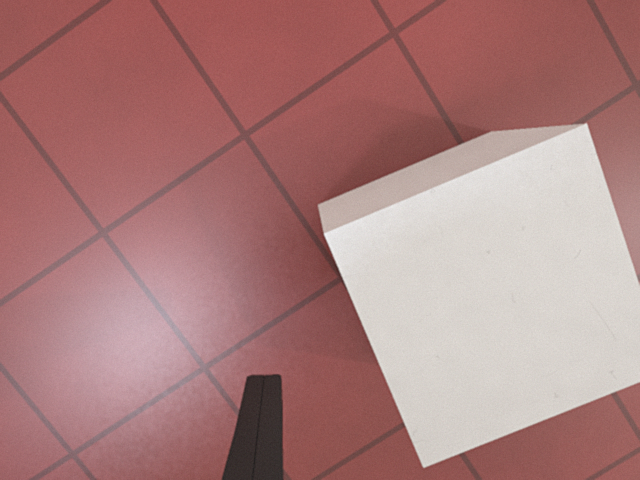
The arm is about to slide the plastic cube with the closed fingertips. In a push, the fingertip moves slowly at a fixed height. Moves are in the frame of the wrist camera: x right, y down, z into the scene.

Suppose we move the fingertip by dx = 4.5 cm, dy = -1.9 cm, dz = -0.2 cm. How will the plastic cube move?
It slides along with almost no turn.

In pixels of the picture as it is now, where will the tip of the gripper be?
(467, 304)

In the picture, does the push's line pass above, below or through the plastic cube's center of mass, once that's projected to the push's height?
Through it

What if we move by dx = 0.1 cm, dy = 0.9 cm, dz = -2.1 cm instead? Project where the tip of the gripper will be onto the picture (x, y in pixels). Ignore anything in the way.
(258, 462)

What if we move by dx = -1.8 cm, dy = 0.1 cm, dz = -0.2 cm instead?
(184, 392)
